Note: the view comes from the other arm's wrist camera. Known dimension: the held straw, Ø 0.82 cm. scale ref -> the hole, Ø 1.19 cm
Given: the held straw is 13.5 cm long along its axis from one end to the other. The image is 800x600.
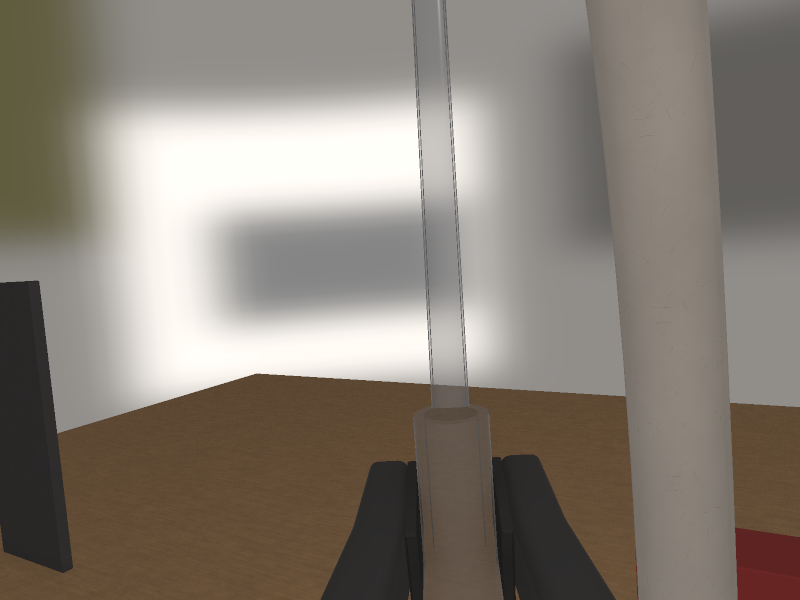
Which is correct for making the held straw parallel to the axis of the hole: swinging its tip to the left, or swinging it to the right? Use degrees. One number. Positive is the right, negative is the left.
1
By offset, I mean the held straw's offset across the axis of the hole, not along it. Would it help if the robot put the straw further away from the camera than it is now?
Yes
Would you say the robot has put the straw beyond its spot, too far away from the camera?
No
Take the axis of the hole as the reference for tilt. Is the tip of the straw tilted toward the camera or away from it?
toward
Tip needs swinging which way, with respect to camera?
Away from the camera.
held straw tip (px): [450, 407]
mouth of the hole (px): [450, 413]
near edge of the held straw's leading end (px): [450, 407]
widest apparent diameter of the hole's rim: 54 px
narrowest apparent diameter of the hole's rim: 14 px
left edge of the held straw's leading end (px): [431, 407]
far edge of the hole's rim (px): [450, 406]
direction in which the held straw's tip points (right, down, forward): [0.04, 0.99, -0.15]
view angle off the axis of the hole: 75°
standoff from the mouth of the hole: 1.8 mm
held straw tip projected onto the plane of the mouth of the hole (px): [451, 415]
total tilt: 13°
